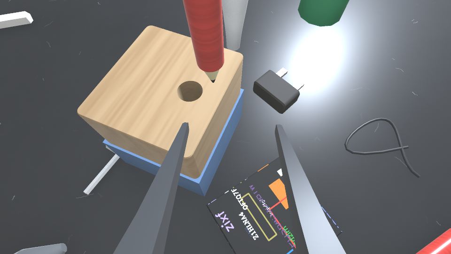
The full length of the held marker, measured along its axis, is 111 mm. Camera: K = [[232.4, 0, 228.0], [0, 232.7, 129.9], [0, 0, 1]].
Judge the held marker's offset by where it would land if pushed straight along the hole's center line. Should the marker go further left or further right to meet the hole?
left
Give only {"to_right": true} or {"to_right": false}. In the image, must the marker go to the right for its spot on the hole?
{"to_right": false}
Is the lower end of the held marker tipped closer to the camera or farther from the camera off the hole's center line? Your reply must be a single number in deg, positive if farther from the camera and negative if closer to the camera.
+7
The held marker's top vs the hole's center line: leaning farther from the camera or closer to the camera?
closer
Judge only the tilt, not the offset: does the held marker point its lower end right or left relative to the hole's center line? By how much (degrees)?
right, 2°
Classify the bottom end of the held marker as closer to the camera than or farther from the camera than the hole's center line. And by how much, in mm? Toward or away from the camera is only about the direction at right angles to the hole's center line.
farther, 1.0 mm
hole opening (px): (189, 90)
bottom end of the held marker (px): (213, 81)
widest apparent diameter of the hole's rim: 26 px
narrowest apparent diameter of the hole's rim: 21 px
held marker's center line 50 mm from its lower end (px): (204, 12)
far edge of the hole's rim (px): (188, 80)
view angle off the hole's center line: 38°
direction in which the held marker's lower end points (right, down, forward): [0.01, 0.34, 0.94]
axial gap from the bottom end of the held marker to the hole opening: 4.4 mm
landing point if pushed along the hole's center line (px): (213, 86)
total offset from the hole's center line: 14.5 mm
